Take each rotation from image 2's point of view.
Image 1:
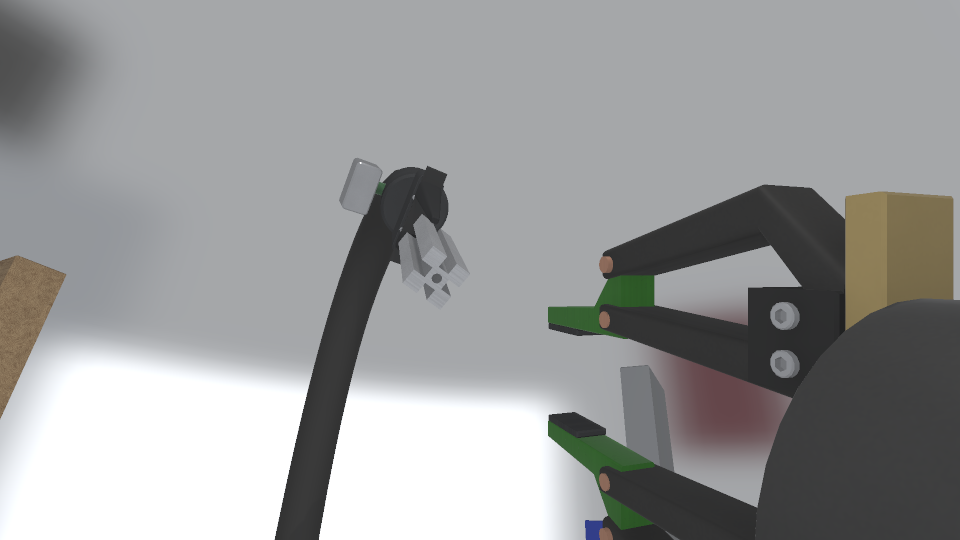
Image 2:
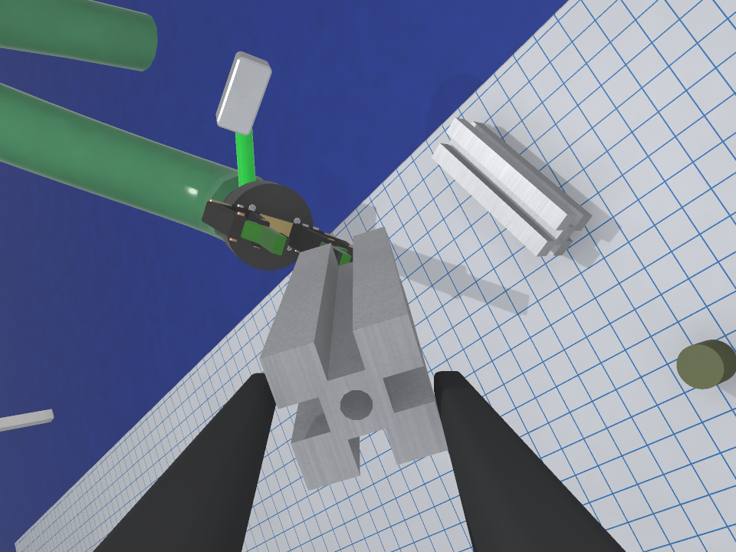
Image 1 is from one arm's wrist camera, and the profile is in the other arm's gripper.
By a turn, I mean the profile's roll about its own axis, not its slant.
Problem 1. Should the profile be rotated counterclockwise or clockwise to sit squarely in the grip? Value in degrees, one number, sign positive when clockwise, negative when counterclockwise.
+16.9
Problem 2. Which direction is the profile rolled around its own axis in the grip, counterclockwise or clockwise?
Counterclockwise
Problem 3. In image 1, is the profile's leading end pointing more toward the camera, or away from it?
Toward
